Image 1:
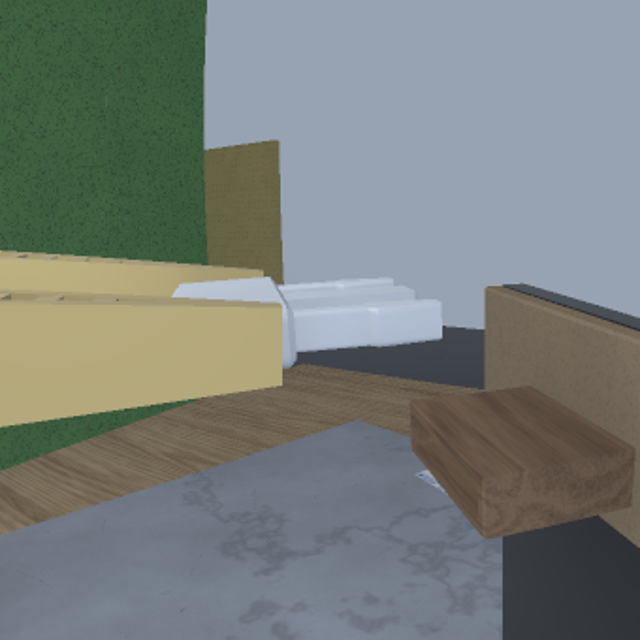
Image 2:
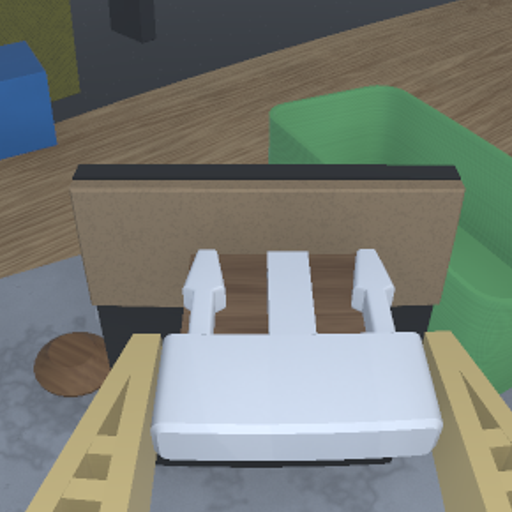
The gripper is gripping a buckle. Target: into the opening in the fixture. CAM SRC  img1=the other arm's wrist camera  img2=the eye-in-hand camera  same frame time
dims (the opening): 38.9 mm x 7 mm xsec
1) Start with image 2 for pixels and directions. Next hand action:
Move the buckle 2.8 mm left and 31.0 mm away from the camera. Then slide it straight in.
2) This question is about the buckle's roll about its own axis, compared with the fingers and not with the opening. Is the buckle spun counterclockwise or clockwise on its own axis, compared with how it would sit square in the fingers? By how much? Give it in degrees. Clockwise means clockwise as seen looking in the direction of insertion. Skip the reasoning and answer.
0.0°
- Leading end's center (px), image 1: [412, 304]
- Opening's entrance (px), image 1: [441, 461]
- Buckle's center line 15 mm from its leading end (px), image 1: [328, 310]
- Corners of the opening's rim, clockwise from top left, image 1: [412, 414], [477, 484], [478, 521], [414, 444]
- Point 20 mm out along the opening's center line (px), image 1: [339, 476]
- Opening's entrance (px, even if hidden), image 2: [278, 353]
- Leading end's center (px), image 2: [286, 262]
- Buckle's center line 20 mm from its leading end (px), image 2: [291, 336]
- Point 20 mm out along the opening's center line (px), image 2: [280, 423]
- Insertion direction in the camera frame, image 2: [0.01, -0.54, 0.84]
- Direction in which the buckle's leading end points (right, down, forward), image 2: [0.01, -0.54, 0.84]
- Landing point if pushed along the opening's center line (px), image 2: [285, 246]
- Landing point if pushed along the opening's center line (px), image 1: [438, 302]
